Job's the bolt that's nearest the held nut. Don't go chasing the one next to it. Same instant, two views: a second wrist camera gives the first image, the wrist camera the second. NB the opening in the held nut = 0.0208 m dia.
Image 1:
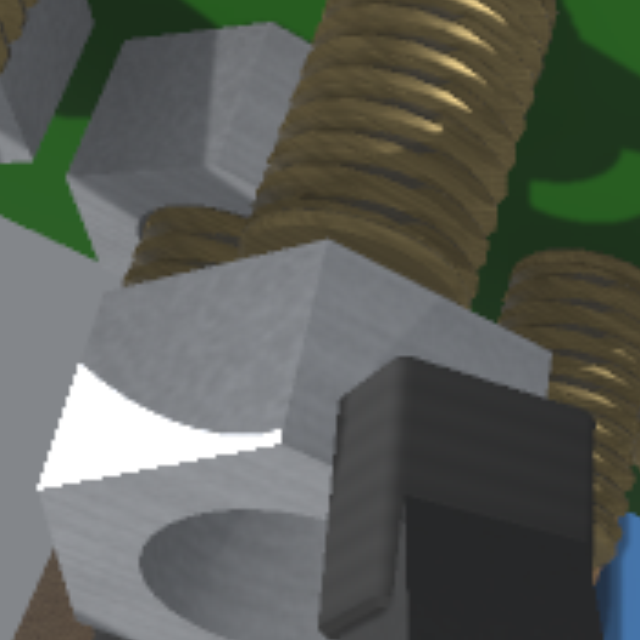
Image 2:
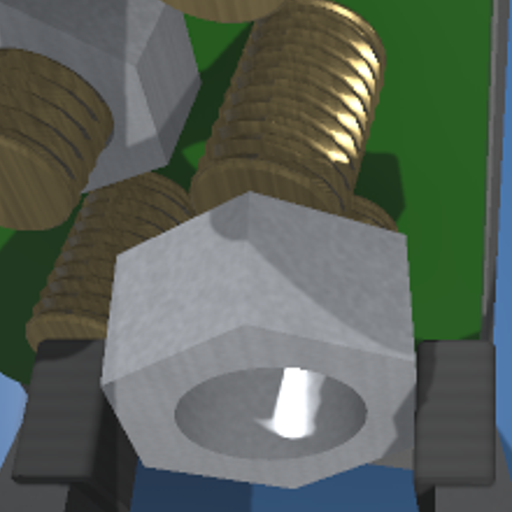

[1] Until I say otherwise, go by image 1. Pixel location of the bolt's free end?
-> (352, 286)

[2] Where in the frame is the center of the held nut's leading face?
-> (331, 393)

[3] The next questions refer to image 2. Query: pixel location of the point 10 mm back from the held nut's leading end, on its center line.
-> (273, 362)

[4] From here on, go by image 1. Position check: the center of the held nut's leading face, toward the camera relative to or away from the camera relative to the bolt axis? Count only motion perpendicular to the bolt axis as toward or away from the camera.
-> Toward

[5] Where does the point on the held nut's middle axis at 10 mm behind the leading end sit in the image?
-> (307, 504)

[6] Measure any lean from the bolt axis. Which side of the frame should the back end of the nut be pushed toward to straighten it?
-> Left

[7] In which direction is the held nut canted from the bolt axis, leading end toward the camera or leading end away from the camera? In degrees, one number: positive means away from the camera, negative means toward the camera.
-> 13

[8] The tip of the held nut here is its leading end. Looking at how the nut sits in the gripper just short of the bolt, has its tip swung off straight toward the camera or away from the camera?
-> Its tip has swung 13° away from the camera.

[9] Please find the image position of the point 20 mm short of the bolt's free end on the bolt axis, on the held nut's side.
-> (277, 511)

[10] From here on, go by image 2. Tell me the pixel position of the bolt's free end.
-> (264, 217)

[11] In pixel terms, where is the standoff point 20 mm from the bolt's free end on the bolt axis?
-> (220, 351)

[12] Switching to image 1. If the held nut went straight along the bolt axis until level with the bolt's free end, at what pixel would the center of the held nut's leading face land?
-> (372, 270)

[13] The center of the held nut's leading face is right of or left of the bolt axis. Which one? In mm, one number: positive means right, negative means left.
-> 1

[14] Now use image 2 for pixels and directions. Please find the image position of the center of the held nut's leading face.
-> (274, 290)

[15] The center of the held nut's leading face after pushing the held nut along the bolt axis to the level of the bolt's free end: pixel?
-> (296, 219)

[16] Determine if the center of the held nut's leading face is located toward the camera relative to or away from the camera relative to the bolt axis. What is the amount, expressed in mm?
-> Toward, 2 mm

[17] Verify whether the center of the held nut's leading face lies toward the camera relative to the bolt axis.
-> Yes
